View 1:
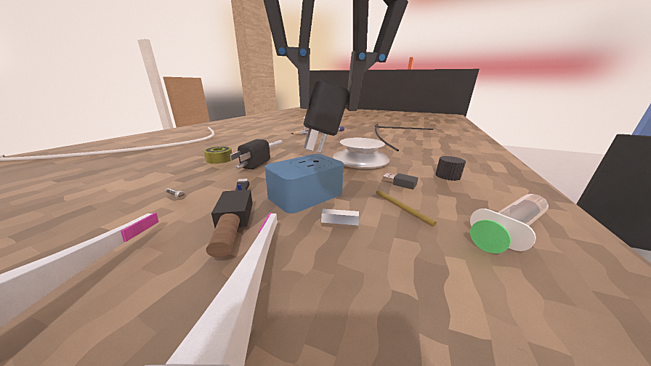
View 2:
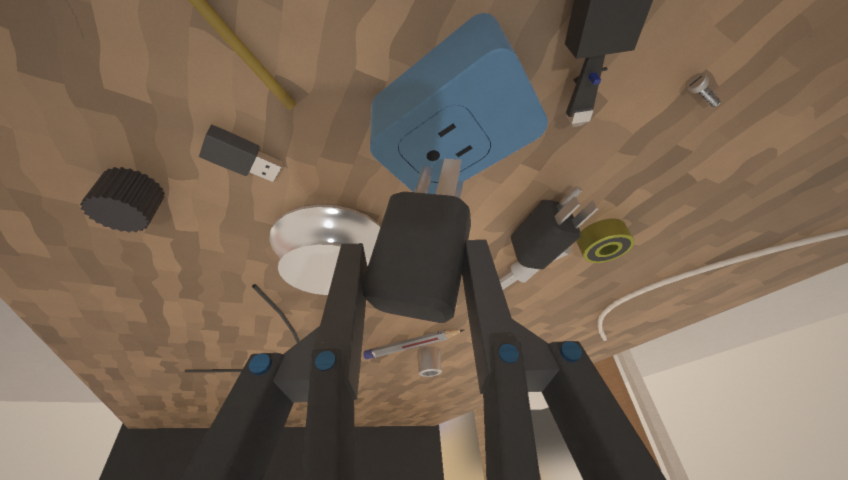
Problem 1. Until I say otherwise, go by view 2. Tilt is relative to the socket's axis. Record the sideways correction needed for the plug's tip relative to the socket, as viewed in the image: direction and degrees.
Left, 19°
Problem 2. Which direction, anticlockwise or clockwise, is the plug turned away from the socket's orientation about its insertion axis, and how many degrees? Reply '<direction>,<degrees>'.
clockwise,28
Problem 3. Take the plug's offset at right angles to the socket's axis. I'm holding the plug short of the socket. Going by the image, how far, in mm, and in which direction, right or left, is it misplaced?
2.7 mm, left
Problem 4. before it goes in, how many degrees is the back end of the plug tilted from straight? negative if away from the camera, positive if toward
-9°
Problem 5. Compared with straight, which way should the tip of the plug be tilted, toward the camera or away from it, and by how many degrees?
Away from the camera, 9°
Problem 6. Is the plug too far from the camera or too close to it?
Too far from the camera, by 2.0 mm.
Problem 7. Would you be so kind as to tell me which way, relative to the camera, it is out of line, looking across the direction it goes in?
Away from the camera
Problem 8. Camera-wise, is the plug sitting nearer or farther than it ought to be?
farther
